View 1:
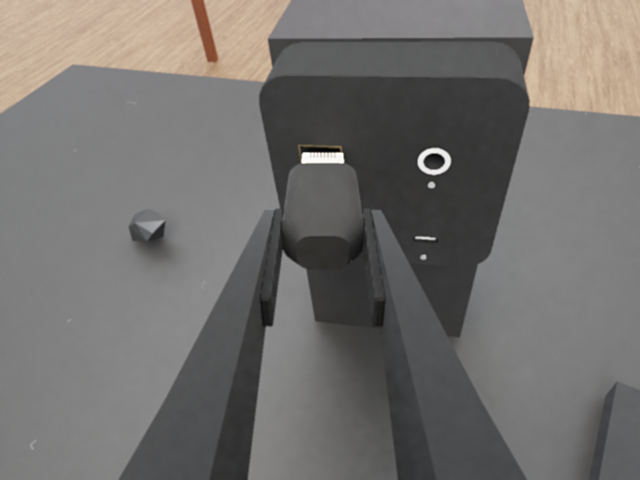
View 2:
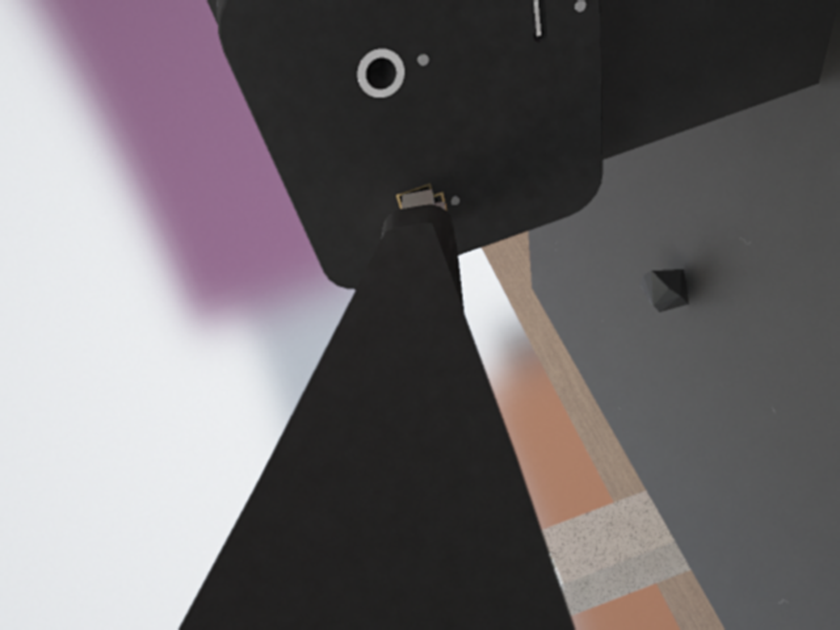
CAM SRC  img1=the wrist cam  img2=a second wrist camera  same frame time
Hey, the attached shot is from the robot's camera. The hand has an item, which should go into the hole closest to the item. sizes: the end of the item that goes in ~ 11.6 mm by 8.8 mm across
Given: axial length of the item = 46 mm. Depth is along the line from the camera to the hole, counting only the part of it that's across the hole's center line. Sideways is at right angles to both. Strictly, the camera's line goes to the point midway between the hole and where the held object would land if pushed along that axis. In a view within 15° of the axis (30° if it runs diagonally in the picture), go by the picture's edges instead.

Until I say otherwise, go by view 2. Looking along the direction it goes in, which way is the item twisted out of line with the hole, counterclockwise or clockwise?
It's twisted 4° clockwise out of line.

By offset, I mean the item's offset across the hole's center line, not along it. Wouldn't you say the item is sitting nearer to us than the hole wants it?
Yes

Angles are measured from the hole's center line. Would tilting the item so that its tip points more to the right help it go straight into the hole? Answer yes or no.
no

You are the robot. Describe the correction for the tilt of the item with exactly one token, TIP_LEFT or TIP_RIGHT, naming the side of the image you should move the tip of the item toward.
TIP_LEFT

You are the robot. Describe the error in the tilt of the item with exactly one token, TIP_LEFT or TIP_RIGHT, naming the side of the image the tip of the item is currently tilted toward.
TIP_RIGHT

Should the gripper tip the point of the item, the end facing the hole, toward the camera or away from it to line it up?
Toward the camera

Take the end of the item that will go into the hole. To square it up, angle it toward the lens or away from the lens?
Toward the lens

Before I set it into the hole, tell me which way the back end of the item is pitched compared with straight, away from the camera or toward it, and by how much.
Toward the camera by 13°
